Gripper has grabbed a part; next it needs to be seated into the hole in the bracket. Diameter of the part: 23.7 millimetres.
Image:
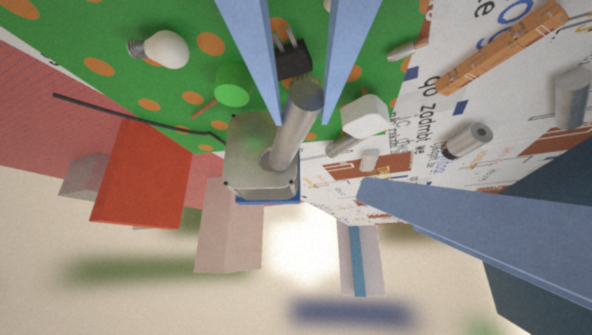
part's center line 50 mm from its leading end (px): [288, 139]
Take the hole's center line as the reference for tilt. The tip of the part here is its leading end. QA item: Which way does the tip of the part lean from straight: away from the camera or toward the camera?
The tip leans 7° away from the camera.
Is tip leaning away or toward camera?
away
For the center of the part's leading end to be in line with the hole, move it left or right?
left
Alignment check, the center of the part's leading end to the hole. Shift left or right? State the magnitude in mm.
left, 8.8 mm
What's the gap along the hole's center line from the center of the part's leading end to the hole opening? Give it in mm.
Hard to tell from this far: probably 0 to 20 mm. A closer look would help.
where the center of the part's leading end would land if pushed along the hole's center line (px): [280, 162]
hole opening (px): [270, 159]
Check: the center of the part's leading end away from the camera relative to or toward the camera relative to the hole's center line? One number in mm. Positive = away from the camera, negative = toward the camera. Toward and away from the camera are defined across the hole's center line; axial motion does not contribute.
-7.3
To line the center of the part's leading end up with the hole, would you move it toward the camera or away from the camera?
away
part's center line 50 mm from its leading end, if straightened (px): [272, 137]
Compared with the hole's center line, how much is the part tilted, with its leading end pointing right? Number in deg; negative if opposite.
-15
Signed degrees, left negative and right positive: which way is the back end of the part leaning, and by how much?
+15°
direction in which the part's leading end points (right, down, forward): [-0.23, 0.34, 0.91]
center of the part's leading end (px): [279, 160]
